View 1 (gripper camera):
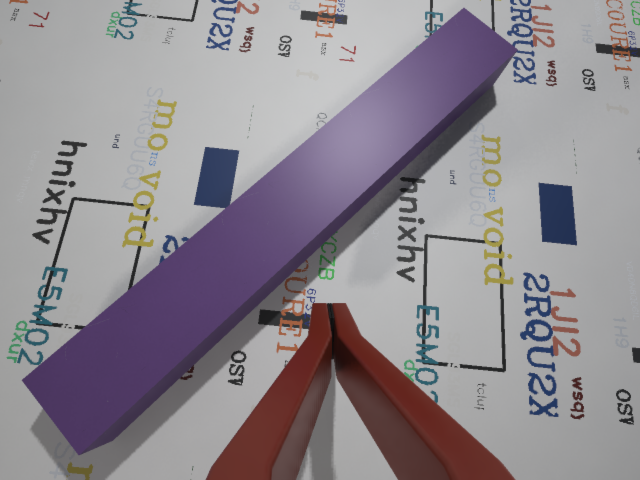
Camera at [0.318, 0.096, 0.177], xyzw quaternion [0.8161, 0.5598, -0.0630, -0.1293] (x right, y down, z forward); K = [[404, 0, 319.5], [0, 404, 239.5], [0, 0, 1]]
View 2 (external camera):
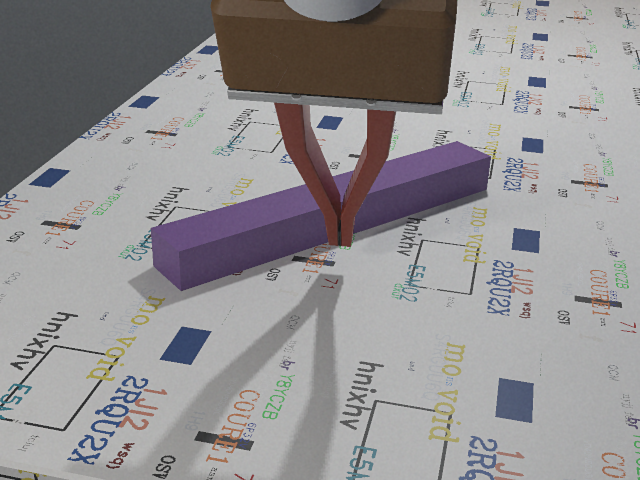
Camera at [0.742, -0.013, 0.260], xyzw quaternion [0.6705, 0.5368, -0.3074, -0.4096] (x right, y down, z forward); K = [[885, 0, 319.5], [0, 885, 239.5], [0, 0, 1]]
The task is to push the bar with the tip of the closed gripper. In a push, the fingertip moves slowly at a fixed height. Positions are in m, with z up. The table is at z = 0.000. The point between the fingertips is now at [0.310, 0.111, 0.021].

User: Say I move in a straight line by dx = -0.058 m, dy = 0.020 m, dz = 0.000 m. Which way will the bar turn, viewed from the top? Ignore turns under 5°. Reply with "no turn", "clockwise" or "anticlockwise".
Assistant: no turn

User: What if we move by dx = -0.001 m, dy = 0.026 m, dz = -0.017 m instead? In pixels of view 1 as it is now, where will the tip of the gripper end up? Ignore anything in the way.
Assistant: [380, 300]

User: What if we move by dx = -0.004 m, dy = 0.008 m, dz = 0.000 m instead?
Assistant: [343, 305]
